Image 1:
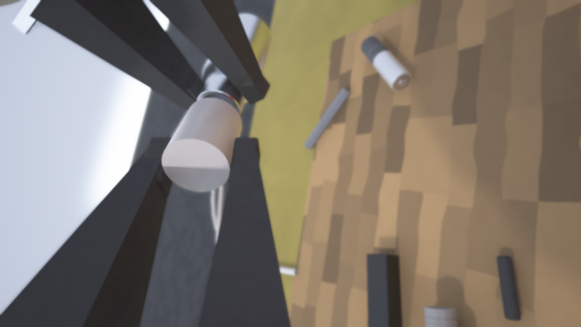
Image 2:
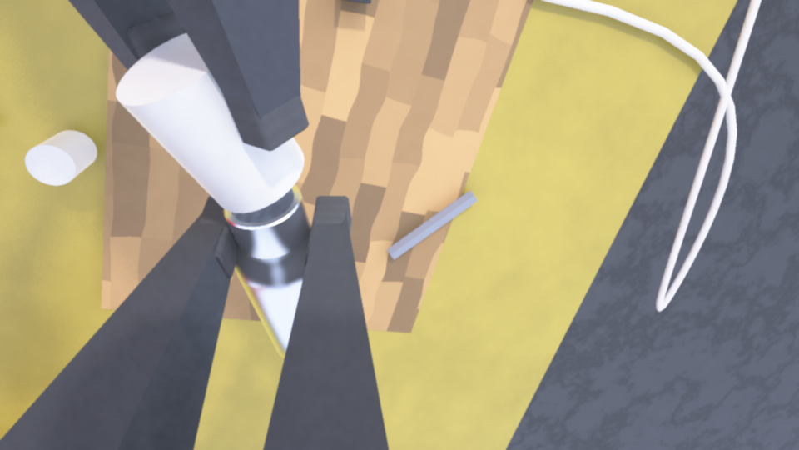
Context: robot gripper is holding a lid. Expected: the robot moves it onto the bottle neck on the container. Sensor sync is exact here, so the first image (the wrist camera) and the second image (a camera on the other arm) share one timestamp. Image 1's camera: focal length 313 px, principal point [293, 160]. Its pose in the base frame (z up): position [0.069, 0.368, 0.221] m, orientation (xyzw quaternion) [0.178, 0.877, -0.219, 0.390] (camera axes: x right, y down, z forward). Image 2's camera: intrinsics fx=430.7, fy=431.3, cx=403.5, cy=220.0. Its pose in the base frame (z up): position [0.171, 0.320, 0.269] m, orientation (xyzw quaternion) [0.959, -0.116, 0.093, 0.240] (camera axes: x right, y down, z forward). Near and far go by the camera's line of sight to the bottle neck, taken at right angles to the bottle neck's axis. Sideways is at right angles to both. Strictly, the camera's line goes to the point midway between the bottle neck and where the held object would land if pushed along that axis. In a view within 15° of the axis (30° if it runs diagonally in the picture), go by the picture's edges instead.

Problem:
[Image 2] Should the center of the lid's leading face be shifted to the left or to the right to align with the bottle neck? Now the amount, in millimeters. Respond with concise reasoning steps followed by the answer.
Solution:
Leading end at [260, 175], bottle neck at [262, 200]
Gap along the axis ≈ 6.2 mm
Pushed straight on, it lands at [268, 196]
Its miss has a component of 6.9 px to the right
Scale that way ≈ 4.53 px/mm
Offset = 6.9 / 4.53 = 1.5 mm
Answer: Left, 1.5 mm
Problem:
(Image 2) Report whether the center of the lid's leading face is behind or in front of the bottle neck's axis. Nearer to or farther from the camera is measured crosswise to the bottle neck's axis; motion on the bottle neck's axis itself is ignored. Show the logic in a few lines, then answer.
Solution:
Image 2: leading end at [260, 175], bottle neck at [262, 200]
Image 1: leading end at [214, 122], bottle neck at [218, 108]
Let g be the gap along the axis, d the offset away from image 2's camera, and s the offset to the right in image 2
s ≈ 1.5 mm
In image 2 it looks 5.3 mm out along the axis: 0.78 g + 0.62 d - 0.01 s = 5.3
In image 1 it looks 0.7 mm across the axis (right is positive): 1.0 d - 0.05 s = 0.7
Solving: g = 6.2 mm, d = 0.8 mm
Answer: Behind
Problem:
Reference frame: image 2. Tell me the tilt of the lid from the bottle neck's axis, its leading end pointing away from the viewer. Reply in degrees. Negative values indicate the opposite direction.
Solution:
1
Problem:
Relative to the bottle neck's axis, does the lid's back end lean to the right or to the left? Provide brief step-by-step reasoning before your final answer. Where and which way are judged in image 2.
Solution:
Leading end at [260, 175]
20 mm back along its center line: [203, 103]
If it were straight, that would be at [230, 92]
The difference has a component of 29.1 px to the left
At about 5.64 px/mm, that's 29.1 / 5.64 = 5.2 mm
Its back end leans asin(5.2 / 20) = 15° that way, so its leading end points to the right
Answer: Left
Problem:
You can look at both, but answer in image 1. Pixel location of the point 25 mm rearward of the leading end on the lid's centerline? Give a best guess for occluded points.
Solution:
[198, 160]
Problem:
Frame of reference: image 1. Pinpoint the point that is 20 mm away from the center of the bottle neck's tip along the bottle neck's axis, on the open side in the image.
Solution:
[203, 145]
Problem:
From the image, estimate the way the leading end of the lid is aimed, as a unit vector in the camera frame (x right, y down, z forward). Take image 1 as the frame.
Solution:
[0.00, -0.59, 0.81]
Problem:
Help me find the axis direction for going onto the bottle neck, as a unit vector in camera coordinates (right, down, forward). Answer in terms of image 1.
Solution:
[0.12, -0.76, 0.64]
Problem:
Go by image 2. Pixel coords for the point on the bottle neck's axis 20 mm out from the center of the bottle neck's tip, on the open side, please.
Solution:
[233, 125]
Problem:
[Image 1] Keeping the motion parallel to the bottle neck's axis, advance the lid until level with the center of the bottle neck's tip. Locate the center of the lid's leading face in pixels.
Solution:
[219, 111]
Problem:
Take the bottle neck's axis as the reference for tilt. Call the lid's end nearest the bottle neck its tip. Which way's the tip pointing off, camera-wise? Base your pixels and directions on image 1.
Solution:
Away from the camera.
